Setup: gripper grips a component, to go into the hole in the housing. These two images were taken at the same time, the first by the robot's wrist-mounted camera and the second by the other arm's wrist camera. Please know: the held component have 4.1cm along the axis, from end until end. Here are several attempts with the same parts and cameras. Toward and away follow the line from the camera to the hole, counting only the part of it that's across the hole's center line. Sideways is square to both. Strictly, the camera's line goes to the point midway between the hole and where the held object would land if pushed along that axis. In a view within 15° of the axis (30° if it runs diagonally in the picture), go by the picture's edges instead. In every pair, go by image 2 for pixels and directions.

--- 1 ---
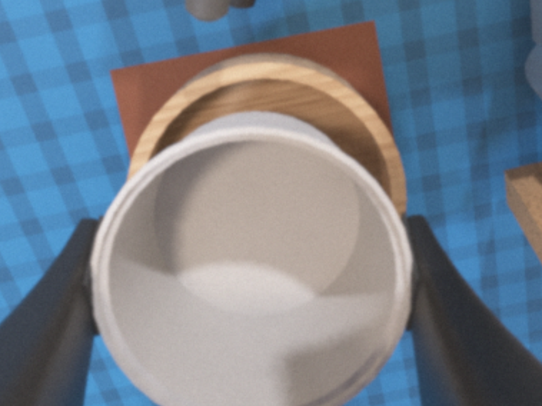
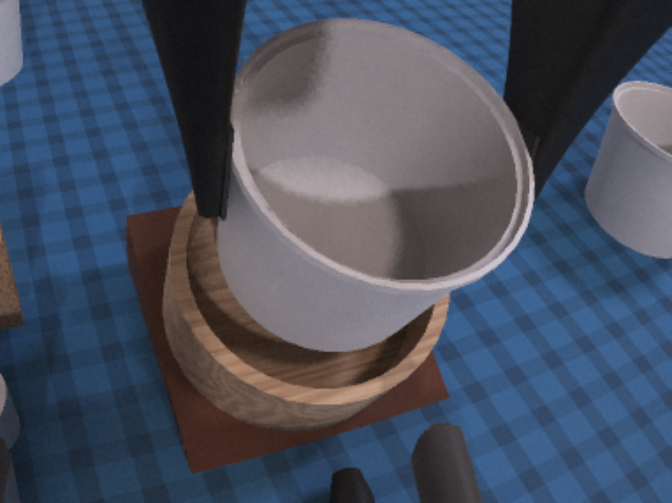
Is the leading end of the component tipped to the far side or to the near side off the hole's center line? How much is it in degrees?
0.0°
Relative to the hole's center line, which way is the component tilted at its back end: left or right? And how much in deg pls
0.0°
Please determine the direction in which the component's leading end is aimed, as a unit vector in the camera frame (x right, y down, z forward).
[-0.10, 0.50, 0.86]

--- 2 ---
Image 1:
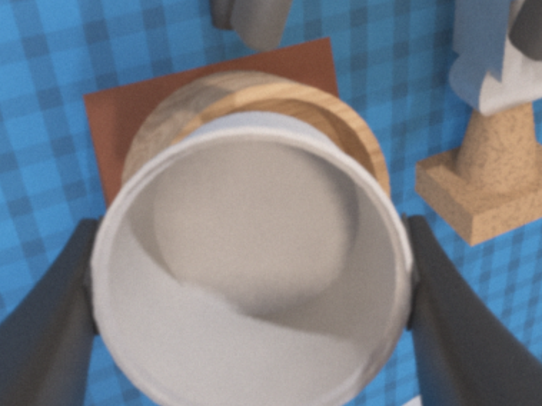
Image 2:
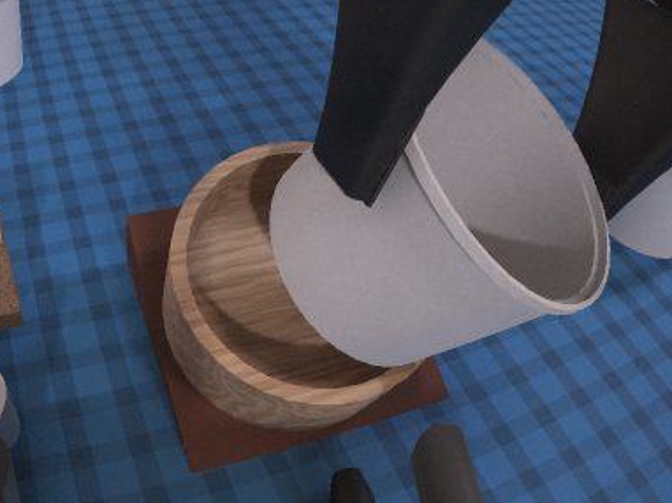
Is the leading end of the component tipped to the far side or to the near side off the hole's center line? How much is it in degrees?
13.3° to the near side
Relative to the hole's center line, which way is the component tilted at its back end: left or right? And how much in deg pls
17.0° right
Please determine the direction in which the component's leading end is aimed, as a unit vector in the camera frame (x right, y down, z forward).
[-0.46, 0.46, 0.76]

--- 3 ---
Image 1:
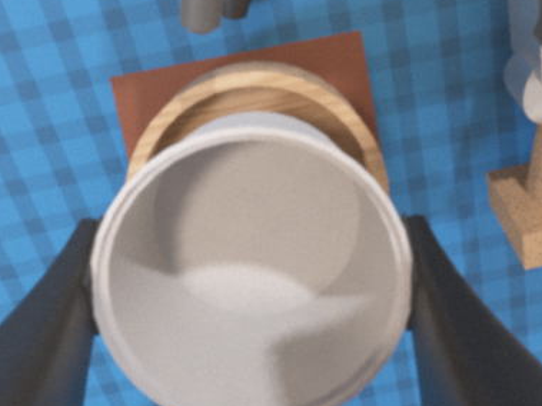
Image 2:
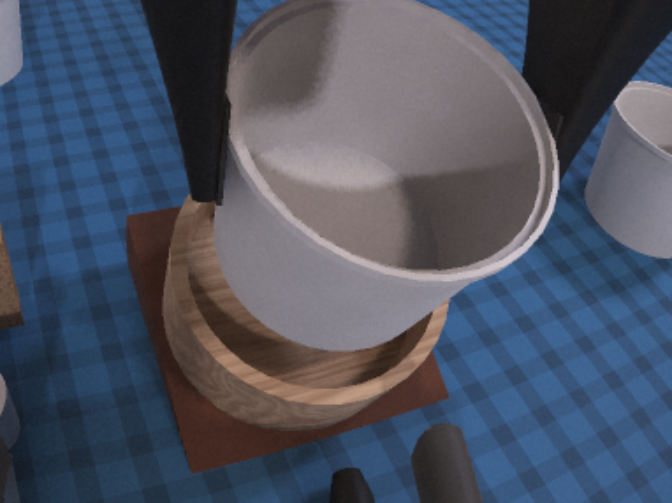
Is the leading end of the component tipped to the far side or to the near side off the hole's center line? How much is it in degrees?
0.0°
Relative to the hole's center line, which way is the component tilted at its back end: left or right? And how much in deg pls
0.0°
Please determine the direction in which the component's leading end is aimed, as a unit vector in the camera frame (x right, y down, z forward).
[-0.10, 0.50, 0.86]

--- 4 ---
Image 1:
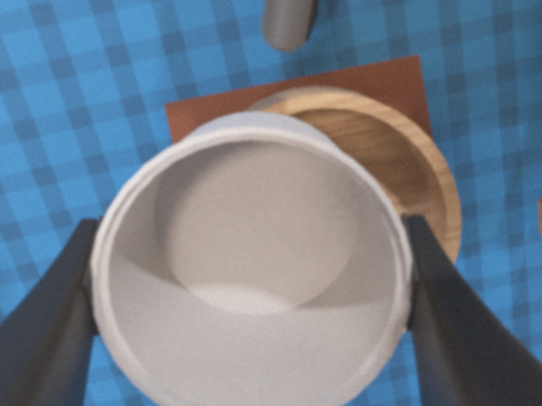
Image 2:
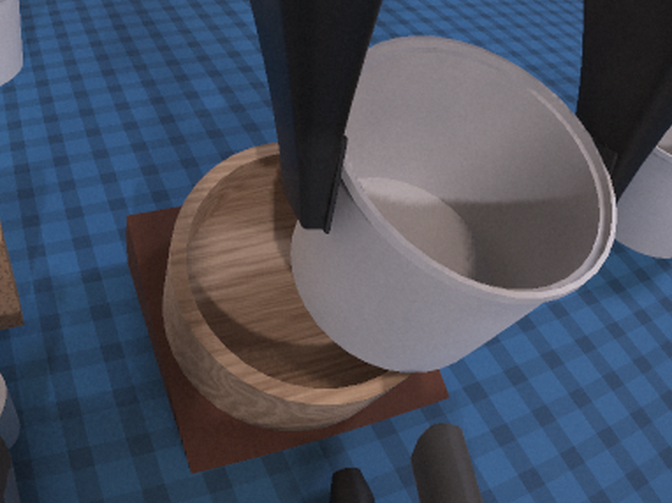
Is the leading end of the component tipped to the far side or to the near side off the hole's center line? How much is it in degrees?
4.2° to the near side
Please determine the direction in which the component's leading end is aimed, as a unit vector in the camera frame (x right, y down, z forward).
[-0.13, 0.56, 0.82]
